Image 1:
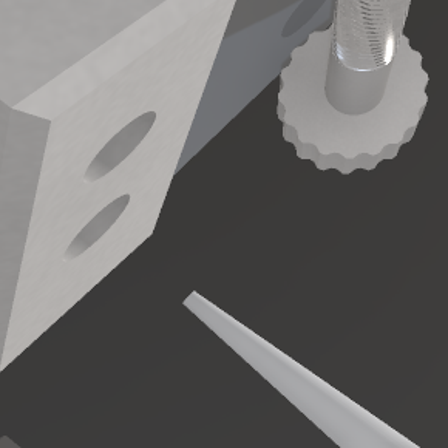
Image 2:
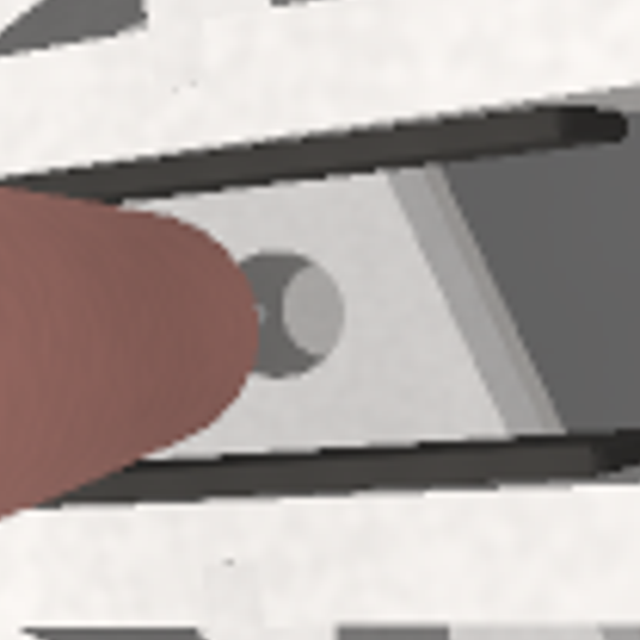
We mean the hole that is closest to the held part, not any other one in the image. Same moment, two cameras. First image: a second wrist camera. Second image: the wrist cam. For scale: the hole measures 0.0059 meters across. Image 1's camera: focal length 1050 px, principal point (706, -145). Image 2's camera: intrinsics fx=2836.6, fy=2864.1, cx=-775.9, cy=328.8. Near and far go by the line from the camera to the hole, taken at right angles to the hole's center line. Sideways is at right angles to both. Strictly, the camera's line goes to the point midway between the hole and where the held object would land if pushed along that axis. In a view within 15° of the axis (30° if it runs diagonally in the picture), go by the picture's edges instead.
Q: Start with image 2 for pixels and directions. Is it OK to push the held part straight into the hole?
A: Yes. It's lined up and straight, so slide it straight in.
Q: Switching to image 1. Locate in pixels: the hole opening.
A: (97, 227)
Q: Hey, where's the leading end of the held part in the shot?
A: (188, 297)
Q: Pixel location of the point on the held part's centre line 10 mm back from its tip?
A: (292, 379)
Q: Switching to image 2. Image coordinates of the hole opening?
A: (276, 314)
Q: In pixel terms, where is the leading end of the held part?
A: (253, 315)
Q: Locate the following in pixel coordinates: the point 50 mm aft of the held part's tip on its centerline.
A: (82, 336)
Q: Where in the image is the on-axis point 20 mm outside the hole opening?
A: (232, 318)
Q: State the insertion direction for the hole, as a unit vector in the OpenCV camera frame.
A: [0.43, -0.01, 0.90]
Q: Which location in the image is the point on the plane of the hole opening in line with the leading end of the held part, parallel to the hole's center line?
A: (271, 314)
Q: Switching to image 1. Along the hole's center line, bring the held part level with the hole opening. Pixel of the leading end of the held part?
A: (99, 226)
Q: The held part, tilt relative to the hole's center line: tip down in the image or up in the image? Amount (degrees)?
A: Down, 0.1 degrees
